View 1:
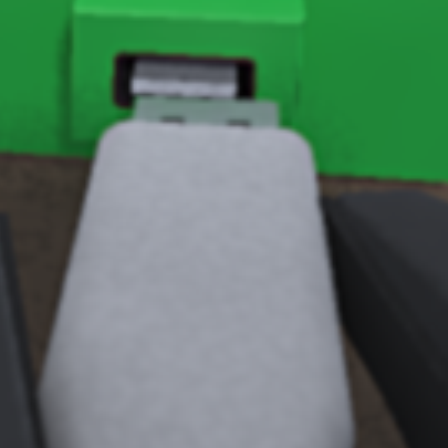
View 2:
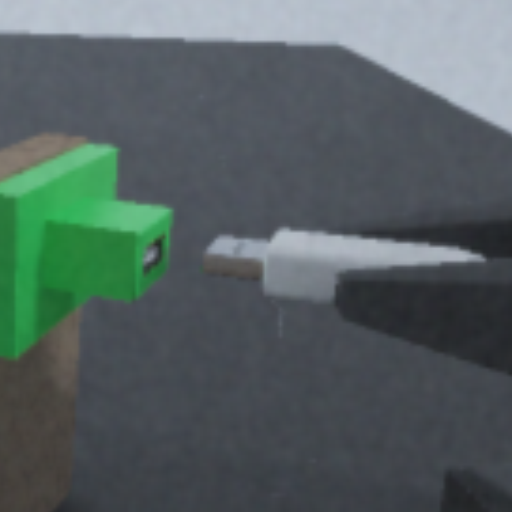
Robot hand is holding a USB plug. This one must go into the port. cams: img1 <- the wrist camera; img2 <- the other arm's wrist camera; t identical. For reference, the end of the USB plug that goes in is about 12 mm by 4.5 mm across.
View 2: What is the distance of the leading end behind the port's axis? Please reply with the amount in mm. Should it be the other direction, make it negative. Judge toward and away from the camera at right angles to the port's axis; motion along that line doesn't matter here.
2

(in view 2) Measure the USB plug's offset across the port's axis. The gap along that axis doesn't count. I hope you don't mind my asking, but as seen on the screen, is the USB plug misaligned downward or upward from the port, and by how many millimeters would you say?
Upward, 2 mm
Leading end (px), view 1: (205, 122)
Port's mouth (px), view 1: (183, 83)
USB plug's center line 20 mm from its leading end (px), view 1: (200, 231)
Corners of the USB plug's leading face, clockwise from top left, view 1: (135, 94), (279, 101), (275, 150), (134, 142)
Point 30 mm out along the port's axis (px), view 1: (163, 240)
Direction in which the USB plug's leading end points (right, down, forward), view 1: [0.19, -0.35, 0.92]
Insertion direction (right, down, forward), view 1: [0.20, -0.37, 0.91]
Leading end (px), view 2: (210, 254)
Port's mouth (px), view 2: (153, 254)
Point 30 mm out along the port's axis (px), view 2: (304, 276)
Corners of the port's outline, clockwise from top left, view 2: (145, 249), (164, 234), (162, 258), (143, 274)
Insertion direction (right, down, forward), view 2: [-0.91, -0.19, 0.37]
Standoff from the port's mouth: 11 mm
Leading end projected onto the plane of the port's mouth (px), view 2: (157, 246)
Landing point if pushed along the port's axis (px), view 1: (209, 75)

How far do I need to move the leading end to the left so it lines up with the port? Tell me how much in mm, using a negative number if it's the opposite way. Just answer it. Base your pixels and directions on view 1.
2

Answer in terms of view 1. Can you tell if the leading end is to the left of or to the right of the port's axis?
Right
